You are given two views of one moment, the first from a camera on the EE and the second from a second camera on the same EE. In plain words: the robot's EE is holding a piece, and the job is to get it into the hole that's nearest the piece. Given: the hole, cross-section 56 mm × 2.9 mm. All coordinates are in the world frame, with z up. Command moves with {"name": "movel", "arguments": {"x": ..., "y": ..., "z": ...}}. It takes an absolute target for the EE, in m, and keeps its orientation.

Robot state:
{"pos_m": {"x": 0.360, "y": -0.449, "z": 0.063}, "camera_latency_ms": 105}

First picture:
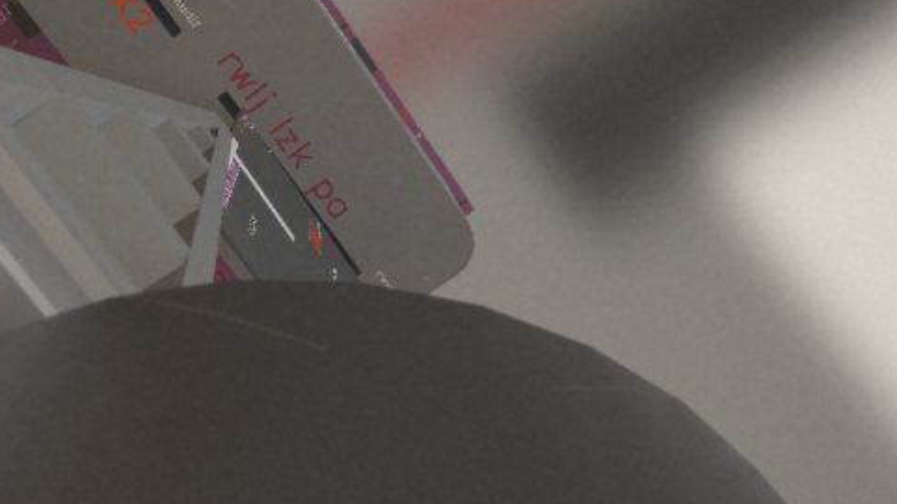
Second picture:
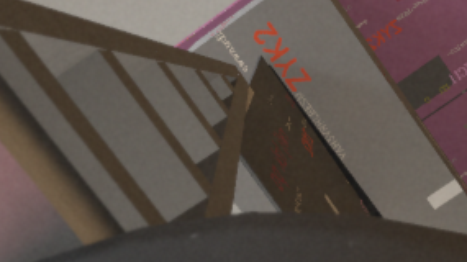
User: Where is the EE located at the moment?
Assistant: {"x": 0.360, "y": -0.449, "z": 0.063}
